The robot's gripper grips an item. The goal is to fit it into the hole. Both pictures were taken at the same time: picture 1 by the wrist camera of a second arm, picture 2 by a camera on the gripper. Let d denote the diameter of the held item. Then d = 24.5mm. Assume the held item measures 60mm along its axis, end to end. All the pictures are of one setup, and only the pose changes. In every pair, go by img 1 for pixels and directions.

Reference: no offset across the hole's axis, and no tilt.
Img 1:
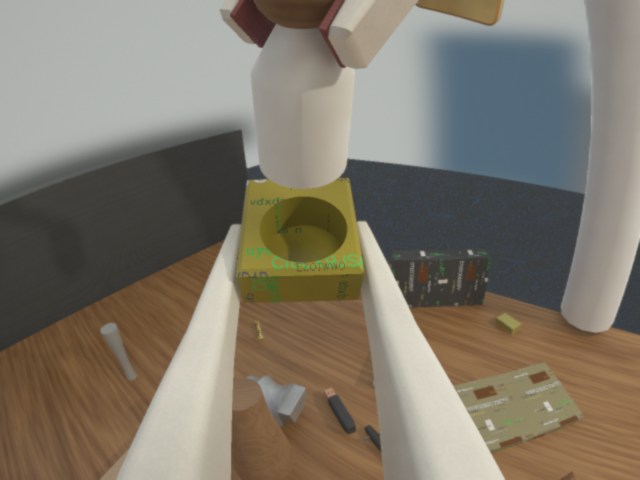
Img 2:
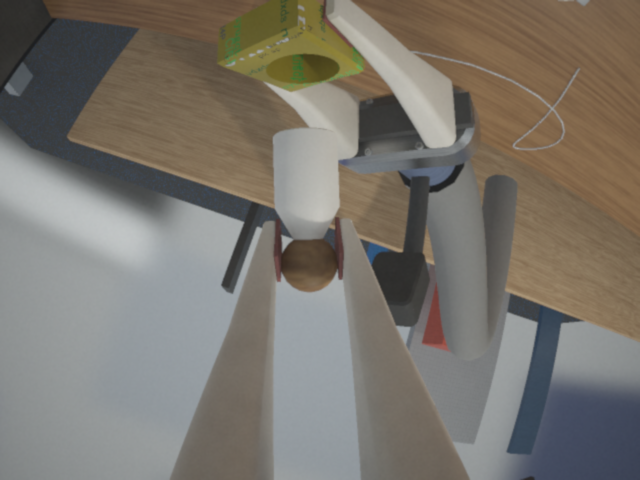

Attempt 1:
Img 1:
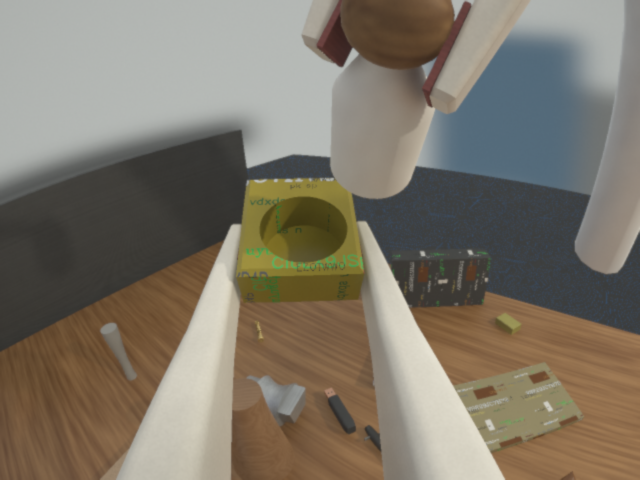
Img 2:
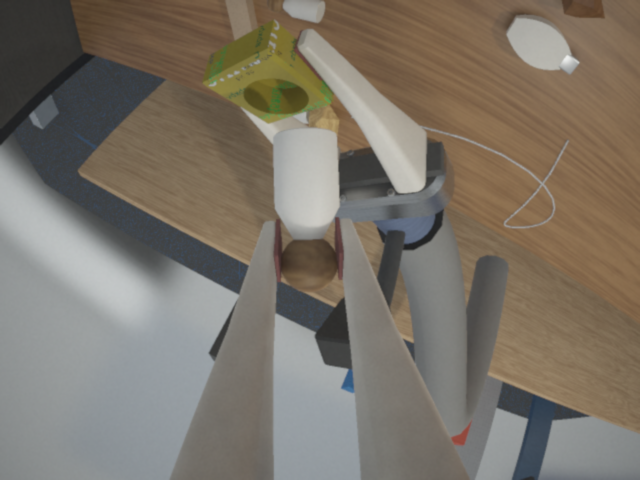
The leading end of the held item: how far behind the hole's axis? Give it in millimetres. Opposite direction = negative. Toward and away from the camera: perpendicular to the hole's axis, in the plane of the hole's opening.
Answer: 4.4
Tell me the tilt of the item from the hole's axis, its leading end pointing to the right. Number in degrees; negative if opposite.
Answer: 1
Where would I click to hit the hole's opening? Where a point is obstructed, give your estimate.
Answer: [303, 226]

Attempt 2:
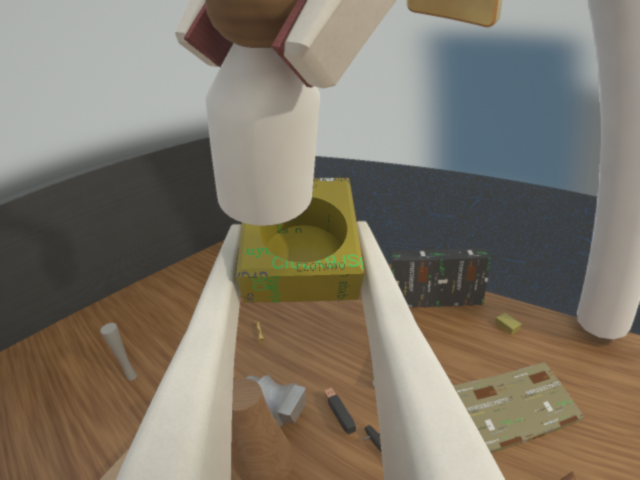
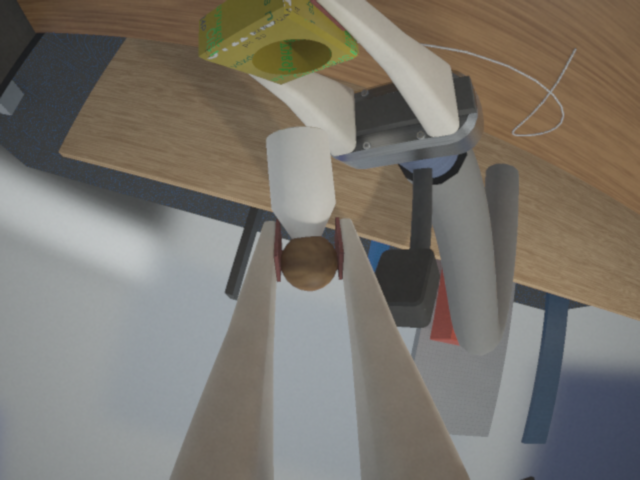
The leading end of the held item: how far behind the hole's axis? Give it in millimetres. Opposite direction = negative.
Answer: -11.6
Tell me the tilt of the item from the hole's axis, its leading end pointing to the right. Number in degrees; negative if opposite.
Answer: -3
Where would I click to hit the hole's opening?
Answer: [303, 226]

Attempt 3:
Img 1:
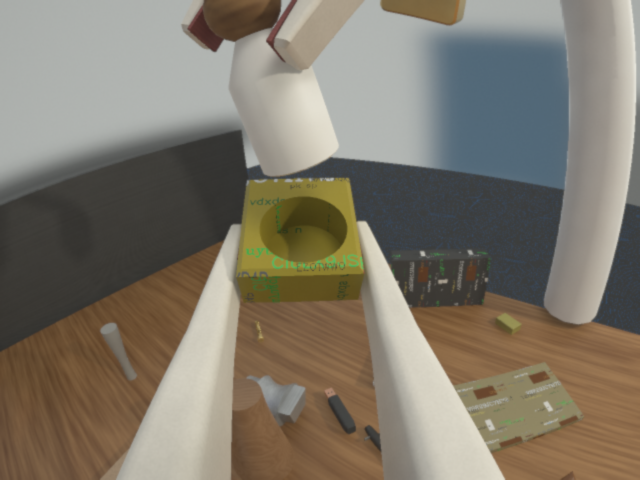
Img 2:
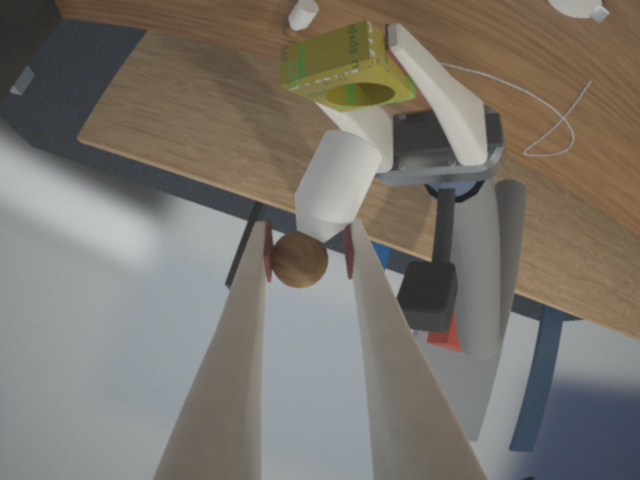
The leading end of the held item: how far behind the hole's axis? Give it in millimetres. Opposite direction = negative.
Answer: 7.3
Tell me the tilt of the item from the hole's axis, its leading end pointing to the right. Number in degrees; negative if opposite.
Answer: 19
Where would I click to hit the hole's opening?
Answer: [303, 226]

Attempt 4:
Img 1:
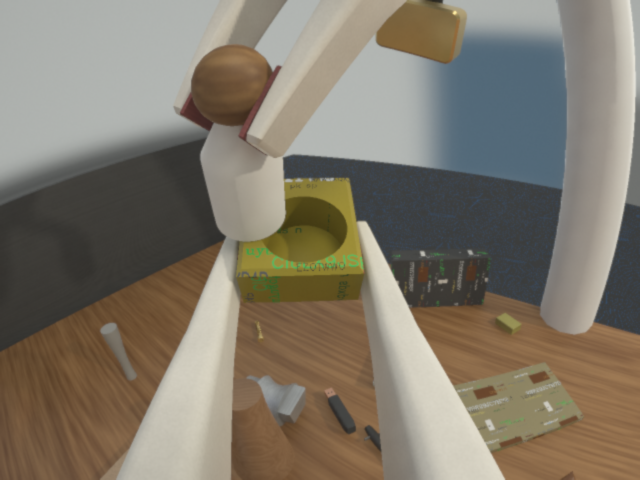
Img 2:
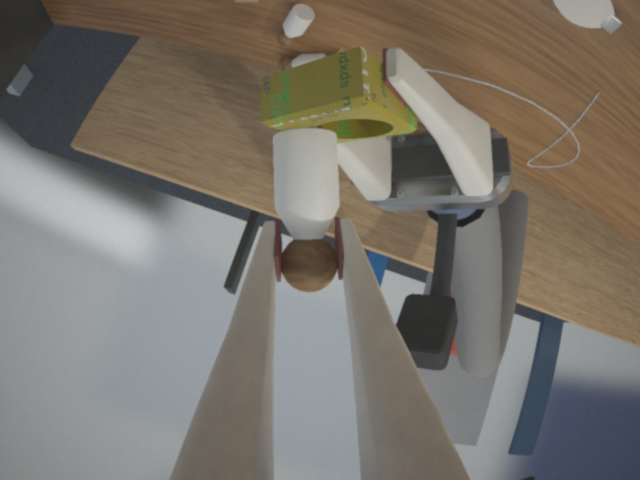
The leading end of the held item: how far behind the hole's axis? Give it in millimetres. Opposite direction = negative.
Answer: 7.5
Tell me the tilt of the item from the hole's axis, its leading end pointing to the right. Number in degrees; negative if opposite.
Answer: 0
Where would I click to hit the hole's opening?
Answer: [303, 226]

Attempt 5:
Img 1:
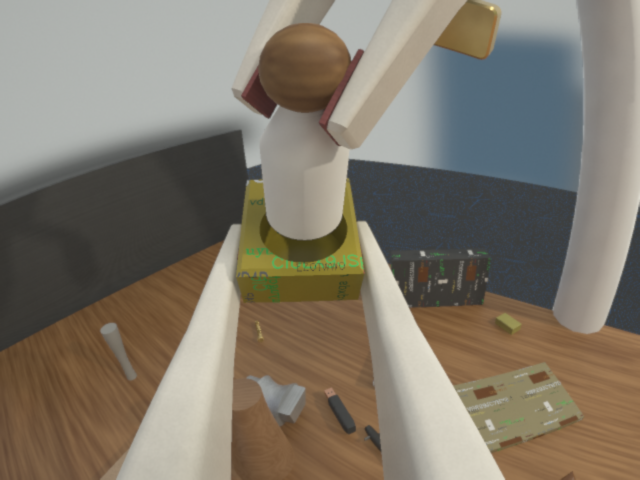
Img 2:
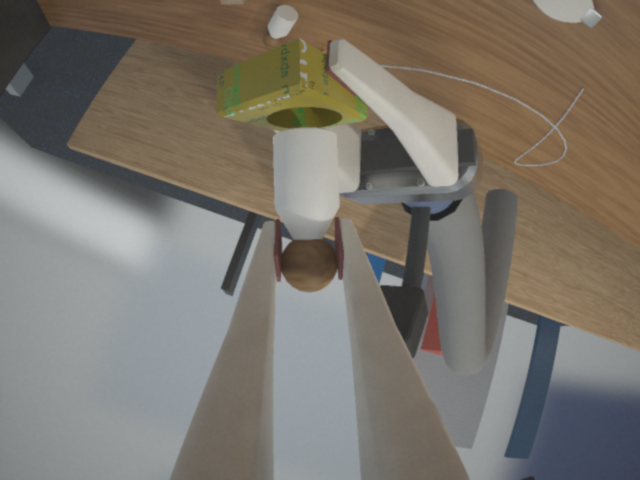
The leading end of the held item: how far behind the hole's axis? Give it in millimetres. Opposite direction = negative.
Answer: 0.5
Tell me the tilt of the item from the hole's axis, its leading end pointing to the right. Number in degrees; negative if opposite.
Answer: 0
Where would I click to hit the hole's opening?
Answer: [303, 226]
